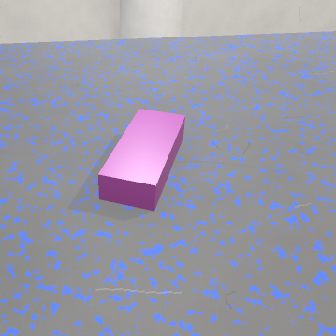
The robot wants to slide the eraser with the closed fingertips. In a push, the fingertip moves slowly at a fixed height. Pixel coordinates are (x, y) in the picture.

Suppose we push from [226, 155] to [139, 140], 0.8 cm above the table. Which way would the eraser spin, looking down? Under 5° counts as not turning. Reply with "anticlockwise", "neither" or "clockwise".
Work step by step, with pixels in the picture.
In the picture, it goes mostly left.
The center of mass is at [146, 153].
The push's line passes above the center of mass.
Pushing left, above the center of mass, turns it counterclockwise.
Answer: anticlockwise
